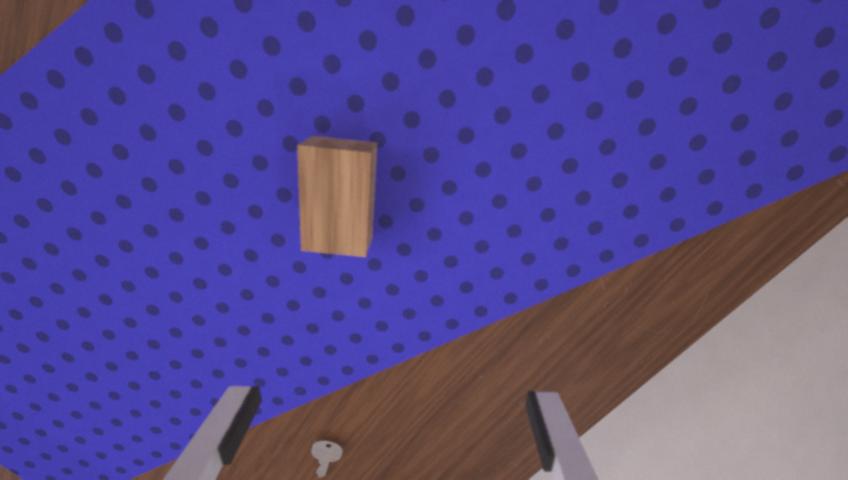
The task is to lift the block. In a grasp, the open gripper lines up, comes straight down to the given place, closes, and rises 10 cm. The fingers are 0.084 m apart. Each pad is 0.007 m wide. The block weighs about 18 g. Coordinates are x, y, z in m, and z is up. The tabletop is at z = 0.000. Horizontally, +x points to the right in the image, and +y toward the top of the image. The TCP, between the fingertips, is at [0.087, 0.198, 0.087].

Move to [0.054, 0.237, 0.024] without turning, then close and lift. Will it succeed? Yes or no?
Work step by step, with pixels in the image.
Open fingertips: [226, 208] and [423, 211]
Their height above the table: 0.024 m
Way in: clear.
Between the pads: nothing. They close 0.003 m short of it.
Answer: No

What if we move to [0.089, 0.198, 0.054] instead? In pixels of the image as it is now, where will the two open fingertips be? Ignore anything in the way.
[299, 326] and [511, 330]

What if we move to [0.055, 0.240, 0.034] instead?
[217, 211] and [427, 214]

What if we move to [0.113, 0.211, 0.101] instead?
[328, 397] and [639, 403]

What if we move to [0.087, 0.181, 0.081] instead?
[277, 416] and [516, 420]

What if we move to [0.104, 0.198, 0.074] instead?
[323, 364] and [565, 368]

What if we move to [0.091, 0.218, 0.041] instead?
[308, 266] and [516, 269]

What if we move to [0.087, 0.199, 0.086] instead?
[261, 388] and [525, 393]
